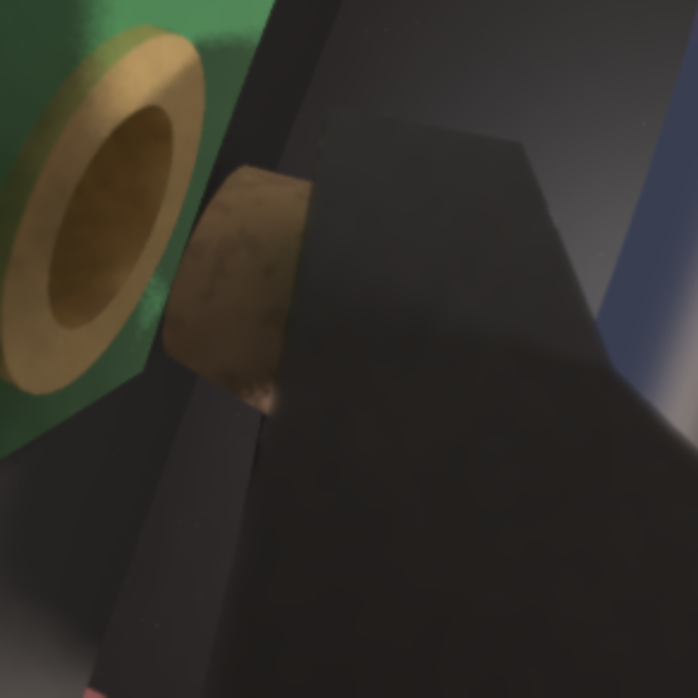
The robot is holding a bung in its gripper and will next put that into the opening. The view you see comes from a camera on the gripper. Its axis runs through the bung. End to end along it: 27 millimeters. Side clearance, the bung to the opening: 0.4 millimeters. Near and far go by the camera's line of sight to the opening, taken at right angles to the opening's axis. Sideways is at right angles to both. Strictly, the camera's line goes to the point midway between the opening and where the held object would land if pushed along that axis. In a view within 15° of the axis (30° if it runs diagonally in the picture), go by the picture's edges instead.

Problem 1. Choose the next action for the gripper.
It's lined up and straight, so slide it straight in.
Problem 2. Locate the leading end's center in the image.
[211, 262]
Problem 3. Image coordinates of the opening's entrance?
[115, 219]
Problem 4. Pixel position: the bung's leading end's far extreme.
[231, 270]
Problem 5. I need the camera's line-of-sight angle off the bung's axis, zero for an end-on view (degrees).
76 deg
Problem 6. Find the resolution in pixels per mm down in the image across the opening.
10.6
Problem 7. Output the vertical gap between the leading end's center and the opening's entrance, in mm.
10.1 mm
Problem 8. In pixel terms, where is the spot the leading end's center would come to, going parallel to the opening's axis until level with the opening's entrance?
[115, 219]
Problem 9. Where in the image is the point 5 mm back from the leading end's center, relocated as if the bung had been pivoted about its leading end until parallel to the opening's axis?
[261, 283]
